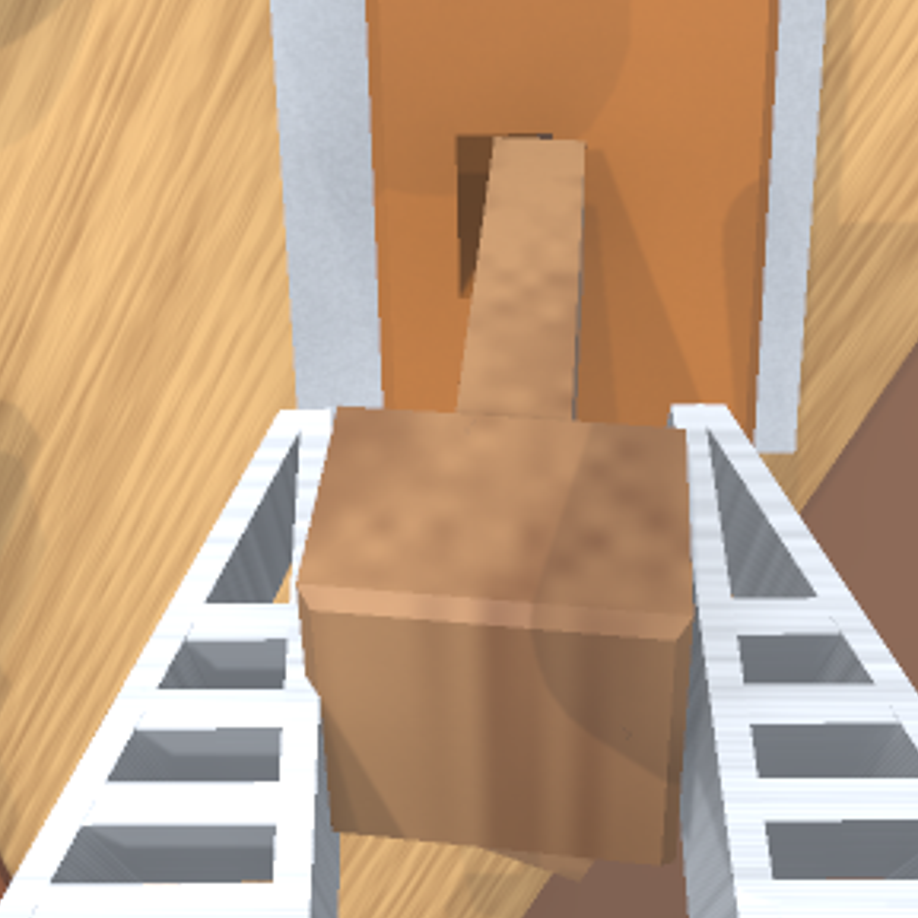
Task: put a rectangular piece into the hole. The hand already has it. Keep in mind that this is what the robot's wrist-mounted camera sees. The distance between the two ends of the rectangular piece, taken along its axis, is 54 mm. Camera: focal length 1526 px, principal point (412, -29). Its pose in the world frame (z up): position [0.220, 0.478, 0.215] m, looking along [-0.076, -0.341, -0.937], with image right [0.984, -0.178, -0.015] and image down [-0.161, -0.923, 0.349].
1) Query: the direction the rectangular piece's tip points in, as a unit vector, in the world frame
[0.13, 0.12, -0.98]
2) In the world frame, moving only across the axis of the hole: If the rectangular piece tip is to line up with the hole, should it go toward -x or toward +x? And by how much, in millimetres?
3 mm -x
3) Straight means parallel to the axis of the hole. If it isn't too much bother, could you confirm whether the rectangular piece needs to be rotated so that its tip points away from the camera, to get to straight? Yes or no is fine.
Yes
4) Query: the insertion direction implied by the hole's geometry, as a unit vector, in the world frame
[0.00, 0.00, -1.00]
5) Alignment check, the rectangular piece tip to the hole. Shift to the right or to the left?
Left
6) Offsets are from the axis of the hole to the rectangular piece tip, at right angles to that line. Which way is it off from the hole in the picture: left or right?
Right
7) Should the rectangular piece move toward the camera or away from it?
away
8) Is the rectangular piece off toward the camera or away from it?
toward
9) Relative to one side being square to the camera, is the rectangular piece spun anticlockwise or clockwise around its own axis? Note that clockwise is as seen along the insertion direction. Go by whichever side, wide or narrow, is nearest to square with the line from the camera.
Anticlockwise
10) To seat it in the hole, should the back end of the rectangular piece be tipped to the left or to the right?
right
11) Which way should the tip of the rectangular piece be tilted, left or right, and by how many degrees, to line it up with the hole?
Left, 7 degrees
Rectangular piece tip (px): (539, 214)
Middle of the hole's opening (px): (505, 217)
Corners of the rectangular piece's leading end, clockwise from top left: (494, 137), (585, 140), (582, 287), (496, 282)
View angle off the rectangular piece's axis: 37°
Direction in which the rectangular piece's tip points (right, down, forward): [0.13, -0.47, 0.87]
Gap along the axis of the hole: 3 mm
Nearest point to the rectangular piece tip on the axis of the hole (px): (506, 236)
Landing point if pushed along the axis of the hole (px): (537, 195)
